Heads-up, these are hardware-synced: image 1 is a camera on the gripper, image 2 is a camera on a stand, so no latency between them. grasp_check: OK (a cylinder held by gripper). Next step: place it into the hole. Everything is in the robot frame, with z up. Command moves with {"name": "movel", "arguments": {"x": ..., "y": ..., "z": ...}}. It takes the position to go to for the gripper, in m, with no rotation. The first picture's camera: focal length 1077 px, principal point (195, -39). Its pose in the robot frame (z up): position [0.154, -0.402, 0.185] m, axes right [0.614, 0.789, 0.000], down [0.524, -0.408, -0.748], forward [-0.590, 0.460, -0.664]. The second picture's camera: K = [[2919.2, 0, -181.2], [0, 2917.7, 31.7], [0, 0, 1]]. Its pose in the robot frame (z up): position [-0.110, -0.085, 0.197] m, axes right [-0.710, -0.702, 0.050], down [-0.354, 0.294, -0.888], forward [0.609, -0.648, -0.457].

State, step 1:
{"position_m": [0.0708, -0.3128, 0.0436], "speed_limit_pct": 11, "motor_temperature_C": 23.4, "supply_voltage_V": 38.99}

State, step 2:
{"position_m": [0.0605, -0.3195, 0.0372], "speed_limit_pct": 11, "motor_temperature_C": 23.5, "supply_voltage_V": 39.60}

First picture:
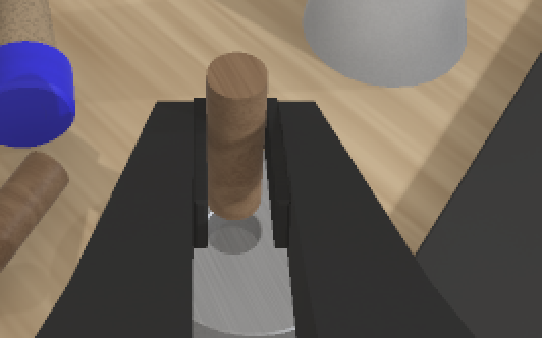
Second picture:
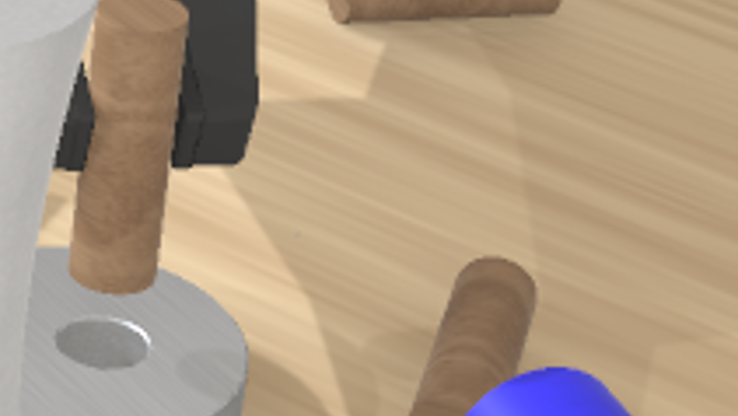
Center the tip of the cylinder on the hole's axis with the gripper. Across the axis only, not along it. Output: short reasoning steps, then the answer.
Now at [0.0605, -0.3195, 0.0372]
Move by [0.0002, -0.0001, 0.0000]
x: 0.0605 + 0.0002 = 0.0607
y: -0.3195 - 0.0001 = -0.3196
z: 0.0372 + 0.0000 = 0.0372
Answer: {"name": "movel", "arguments": {"x": 0.0607, "y": -0.3196, "z": 0.0372}}
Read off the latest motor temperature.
23.5 C
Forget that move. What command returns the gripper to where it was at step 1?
{"name": "movel", "arguments": {"x": 0.0708, "y": -0.3128, "z": 0.0436}}
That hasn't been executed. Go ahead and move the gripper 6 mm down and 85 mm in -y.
{"name": "movel", "arguments": {"x": 0.0605, "y": -0.4045, "z": 0.0312}}
